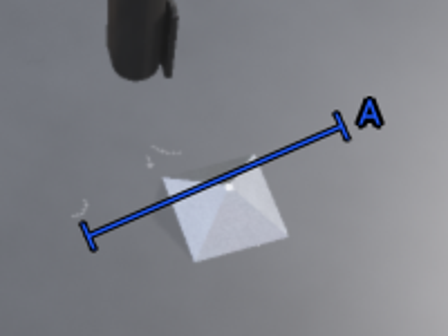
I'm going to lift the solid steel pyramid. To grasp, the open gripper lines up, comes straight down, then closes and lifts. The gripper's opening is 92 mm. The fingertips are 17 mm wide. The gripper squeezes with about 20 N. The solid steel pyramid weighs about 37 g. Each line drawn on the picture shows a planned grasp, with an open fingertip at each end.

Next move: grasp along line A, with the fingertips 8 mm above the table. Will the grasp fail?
Yes
